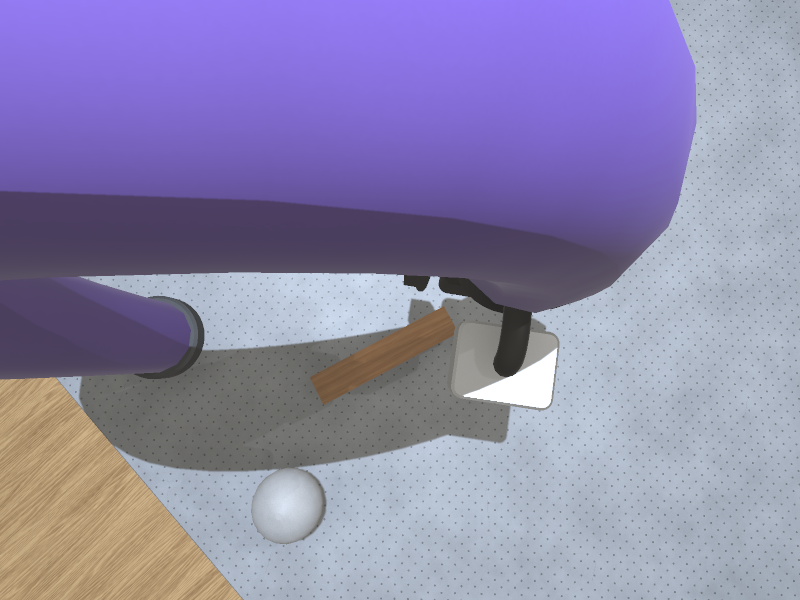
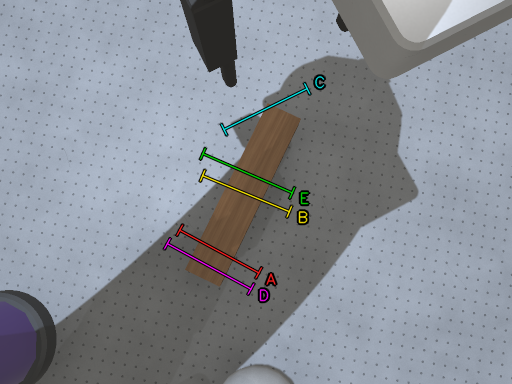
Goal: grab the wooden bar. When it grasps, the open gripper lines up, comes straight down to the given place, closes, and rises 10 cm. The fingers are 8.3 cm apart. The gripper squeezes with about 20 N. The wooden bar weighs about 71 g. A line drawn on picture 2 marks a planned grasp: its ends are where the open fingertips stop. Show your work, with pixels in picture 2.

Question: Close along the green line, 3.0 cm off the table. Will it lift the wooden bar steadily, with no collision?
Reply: Open fingertips: (202, 153) and (292, 192)
Way in: clear.
Between the pads: nothing. They close 0.8 cm short of it.
Answer: No
